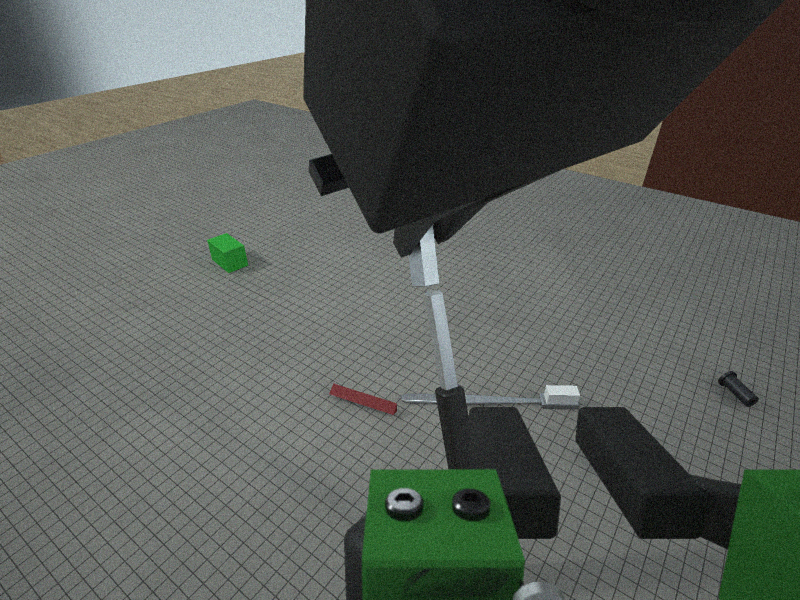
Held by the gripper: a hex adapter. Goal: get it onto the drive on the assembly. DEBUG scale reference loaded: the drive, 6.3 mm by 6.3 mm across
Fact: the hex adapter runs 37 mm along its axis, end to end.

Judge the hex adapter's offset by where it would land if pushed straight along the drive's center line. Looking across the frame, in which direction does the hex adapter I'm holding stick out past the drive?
To the left.
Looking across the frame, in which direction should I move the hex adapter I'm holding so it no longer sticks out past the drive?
To the right.
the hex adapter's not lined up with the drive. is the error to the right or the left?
to the left
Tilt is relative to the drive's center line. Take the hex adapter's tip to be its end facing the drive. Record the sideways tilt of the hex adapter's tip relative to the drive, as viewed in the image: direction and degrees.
Left, 3°
